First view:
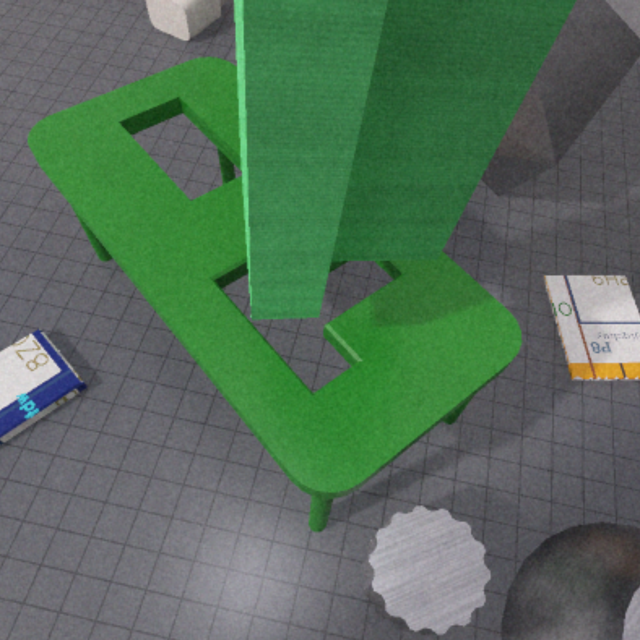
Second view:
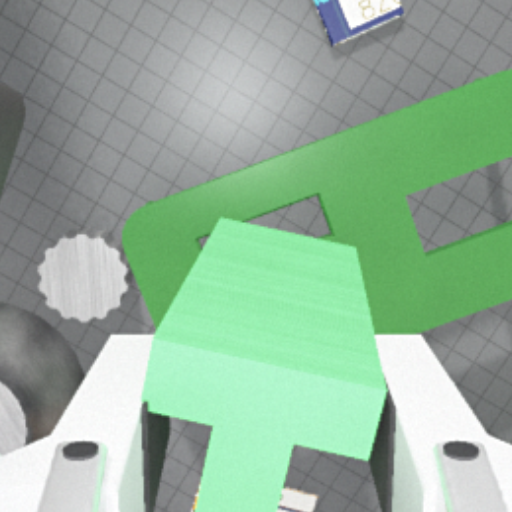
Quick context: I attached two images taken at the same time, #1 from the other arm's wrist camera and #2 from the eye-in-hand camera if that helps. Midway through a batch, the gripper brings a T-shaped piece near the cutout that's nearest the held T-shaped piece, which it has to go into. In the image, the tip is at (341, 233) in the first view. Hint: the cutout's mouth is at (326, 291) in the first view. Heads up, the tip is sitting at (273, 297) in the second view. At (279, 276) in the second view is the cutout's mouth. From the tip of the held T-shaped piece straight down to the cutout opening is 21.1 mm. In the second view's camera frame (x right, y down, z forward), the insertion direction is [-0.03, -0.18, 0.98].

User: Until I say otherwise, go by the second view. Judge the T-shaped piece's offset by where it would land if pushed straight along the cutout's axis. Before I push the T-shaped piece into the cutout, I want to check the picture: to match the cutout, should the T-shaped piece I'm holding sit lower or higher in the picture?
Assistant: higher

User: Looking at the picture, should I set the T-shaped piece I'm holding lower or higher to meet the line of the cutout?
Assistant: higher

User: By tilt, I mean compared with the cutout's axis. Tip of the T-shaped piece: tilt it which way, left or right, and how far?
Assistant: 5° to the left

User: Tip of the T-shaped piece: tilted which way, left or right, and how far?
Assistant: 5° to the right

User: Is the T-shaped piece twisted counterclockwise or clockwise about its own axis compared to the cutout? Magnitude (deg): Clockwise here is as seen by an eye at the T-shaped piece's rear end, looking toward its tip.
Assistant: 32 deg clockwise

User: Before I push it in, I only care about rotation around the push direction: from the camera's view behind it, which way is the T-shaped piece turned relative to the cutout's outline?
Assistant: Clockwise

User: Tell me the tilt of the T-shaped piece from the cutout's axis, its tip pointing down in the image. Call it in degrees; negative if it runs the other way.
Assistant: -2
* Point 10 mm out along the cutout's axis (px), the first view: (328, 262)
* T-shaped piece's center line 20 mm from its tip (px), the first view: (360, 149)
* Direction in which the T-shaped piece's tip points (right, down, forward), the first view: [-0.13, 0.37, 0.92]
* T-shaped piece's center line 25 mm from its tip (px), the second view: (268, 326)
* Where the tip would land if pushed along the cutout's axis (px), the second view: (269, 280)
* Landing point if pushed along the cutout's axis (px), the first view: (334, 299)
